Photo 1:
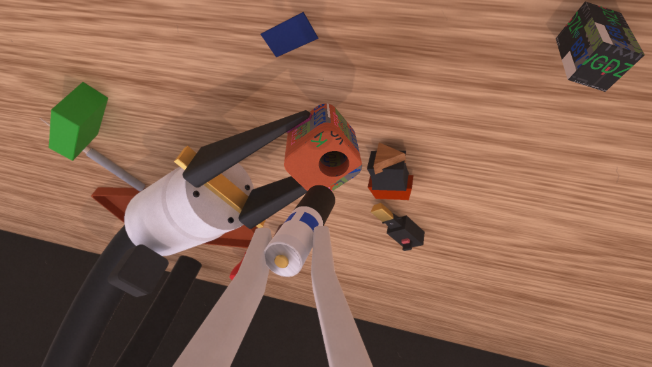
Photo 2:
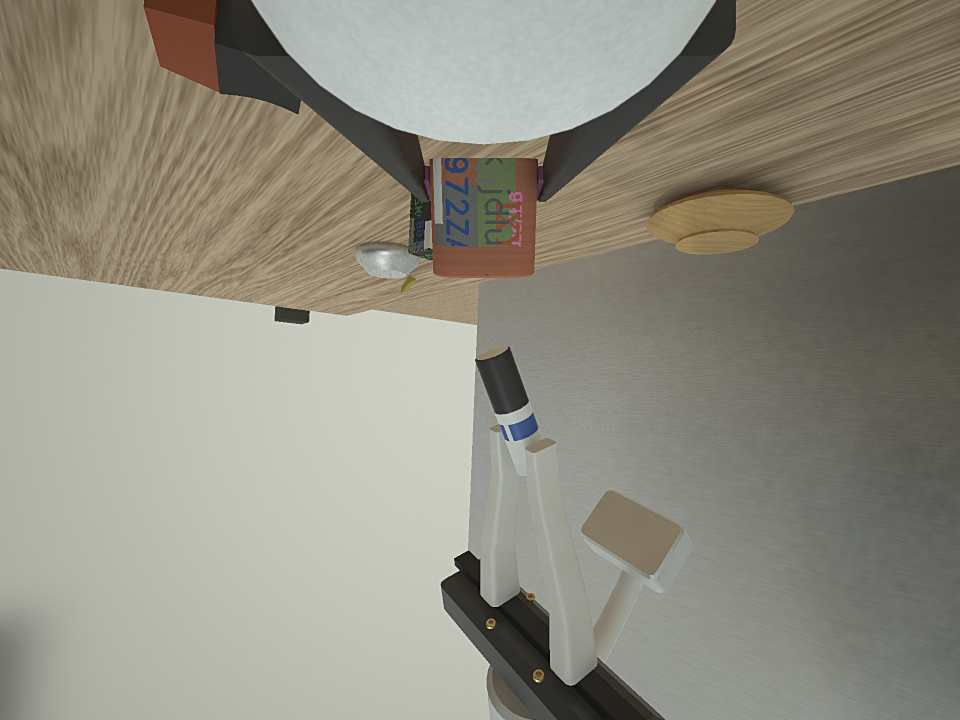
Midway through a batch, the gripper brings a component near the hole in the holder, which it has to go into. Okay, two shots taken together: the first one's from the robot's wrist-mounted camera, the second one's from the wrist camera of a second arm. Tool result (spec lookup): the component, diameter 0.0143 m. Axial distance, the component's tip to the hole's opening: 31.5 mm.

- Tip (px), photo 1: (320, 198)
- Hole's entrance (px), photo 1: (333, 164)
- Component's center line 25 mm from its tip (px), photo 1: (304, 224)
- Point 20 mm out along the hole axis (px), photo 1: (336, 185)
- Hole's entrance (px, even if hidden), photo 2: (476, 267)
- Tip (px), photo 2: (492, 353)
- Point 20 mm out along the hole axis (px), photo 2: (477, 320)
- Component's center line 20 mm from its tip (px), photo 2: (509, 400)
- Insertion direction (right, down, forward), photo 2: [0.00, -0.94, -0.33]
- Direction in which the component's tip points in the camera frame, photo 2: [-0.34, -0.91, -0.22]
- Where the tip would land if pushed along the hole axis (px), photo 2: (492, 269)
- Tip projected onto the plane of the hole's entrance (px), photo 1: (319, 162)
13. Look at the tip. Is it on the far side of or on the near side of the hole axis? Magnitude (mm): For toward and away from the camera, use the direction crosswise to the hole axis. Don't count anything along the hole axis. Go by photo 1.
2 mm to the near side
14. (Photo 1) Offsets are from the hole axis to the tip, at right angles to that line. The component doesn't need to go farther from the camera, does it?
Yes, it does.
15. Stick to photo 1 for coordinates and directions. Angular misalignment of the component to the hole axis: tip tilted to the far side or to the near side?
Far side
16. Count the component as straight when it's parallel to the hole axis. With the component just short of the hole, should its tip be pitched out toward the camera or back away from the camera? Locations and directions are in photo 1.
Out toward the camera
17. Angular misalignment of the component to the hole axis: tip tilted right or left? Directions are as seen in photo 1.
Right
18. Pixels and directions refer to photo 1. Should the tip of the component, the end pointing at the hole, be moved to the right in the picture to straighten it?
No
